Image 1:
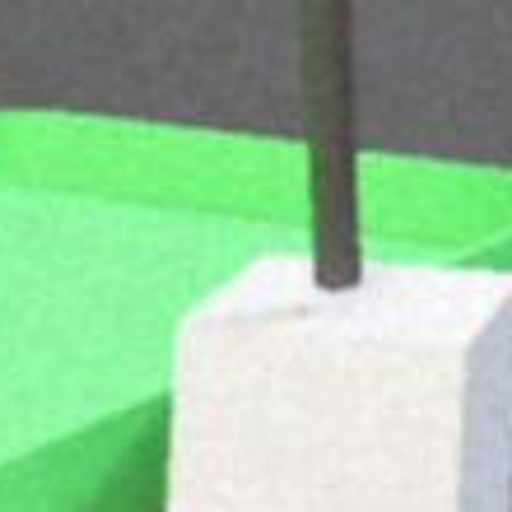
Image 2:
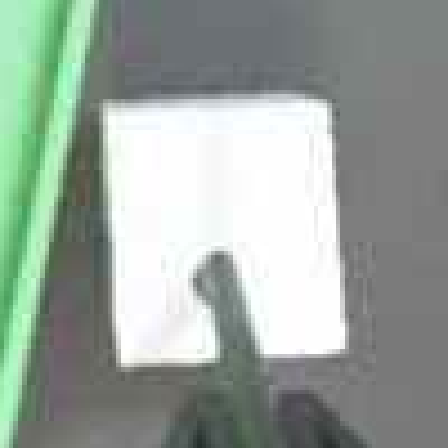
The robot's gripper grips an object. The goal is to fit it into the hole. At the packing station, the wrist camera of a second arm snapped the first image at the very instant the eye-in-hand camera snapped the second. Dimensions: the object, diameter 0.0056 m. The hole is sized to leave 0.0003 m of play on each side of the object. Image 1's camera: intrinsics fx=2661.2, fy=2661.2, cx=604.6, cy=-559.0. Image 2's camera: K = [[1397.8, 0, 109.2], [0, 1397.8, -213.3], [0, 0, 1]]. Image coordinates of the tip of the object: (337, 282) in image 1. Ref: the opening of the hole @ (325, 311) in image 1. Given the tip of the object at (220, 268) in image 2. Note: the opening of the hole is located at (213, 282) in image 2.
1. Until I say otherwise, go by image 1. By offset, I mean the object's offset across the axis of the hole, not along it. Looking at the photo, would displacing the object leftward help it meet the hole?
Yes

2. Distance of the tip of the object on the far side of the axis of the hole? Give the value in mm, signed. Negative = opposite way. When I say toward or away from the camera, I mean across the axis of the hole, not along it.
+2.0

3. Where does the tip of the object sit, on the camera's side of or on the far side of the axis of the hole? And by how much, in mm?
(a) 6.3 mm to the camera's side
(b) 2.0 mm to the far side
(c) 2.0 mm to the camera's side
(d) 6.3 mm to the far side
b

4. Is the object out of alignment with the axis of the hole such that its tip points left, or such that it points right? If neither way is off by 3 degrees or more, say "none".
Right

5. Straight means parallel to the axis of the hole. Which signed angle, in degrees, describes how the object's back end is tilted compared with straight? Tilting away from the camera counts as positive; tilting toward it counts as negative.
-8°

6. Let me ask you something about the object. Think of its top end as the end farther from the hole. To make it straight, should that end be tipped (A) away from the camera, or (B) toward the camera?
A
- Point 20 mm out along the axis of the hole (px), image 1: (334, 122)
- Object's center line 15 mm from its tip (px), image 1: (331, 147)
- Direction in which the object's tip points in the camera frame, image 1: [0.04, 1.00, 0.07]
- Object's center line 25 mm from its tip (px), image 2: (236, 341)
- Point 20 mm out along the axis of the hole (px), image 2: (233, 313)
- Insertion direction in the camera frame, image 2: [-0.05, 0.16, 0.99]
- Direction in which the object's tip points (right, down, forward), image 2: [0.00, 0.00, 1.00]
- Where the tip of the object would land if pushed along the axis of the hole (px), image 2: (217, 265)
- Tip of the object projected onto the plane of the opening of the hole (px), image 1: (336, 306)

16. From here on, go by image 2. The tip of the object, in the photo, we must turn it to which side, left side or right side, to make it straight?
left

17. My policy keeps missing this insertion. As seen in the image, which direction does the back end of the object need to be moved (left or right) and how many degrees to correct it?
Right, 3 degrees
